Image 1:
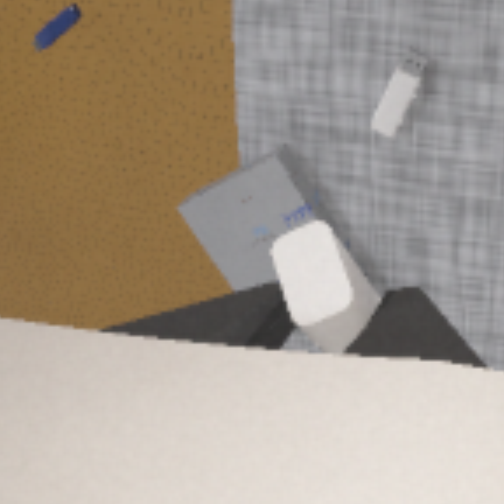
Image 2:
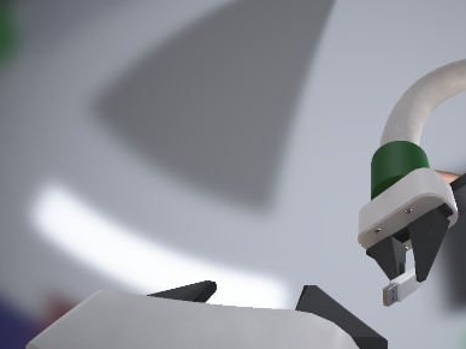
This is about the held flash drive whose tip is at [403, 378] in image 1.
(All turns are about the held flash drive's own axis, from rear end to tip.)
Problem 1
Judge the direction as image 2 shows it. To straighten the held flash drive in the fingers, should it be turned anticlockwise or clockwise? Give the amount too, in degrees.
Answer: anticlockwise, 28 degrees
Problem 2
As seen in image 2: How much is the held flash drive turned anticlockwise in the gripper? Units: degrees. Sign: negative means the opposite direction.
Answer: -28
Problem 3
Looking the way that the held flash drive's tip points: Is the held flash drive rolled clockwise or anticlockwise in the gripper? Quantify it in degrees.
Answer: anticlockwise, 28 degrees
